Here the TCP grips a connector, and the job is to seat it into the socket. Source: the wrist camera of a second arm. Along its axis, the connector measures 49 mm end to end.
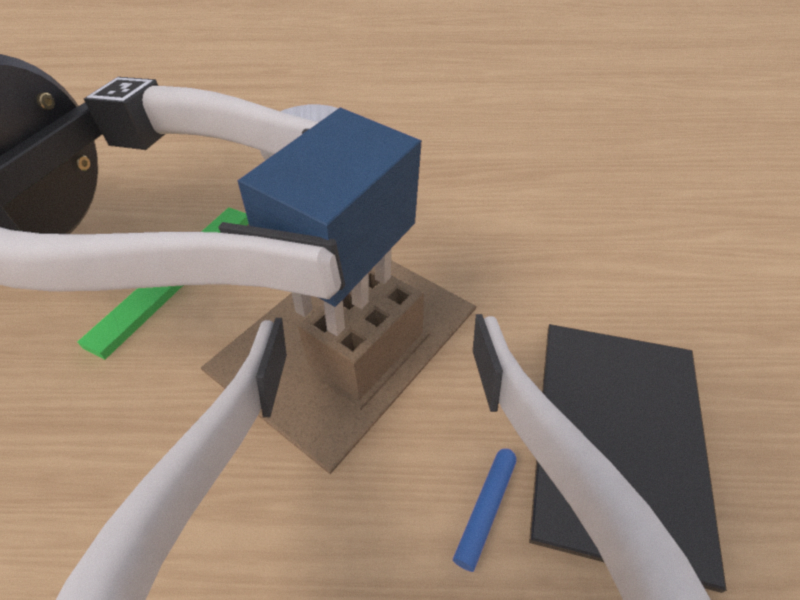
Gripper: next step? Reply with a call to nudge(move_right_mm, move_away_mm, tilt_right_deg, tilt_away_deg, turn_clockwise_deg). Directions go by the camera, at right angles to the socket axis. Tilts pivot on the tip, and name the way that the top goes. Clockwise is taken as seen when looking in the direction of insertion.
nudge(5.0, 4.9, -3, 3, 5)
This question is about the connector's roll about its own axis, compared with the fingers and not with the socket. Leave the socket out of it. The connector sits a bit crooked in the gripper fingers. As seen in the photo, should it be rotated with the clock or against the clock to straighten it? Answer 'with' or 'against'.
against
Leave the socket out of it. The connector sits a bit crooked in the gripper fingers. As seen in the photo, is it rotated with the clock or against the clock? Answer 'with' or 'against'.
with
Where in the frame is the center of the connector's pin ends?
(344, 294)
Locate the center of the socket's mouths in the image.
(362, 308)
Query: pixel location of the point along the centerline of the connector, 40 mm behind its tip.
(336, 190)
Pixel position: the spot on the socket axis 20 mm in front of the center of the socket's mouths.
(357, 266)
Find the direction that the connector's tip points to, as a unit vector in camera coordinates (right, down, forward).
[-0.04, 0.62, 0.78]
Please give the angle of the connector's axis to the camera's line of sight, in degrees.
39°
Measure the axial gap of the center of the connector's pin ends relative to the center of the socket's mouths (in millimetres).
14 mm
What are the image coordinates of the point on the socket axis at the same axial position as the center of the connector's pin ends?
(359, 280)
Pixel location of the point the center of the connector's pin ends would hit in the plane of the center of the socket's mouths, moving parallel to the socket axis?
(348, 321)
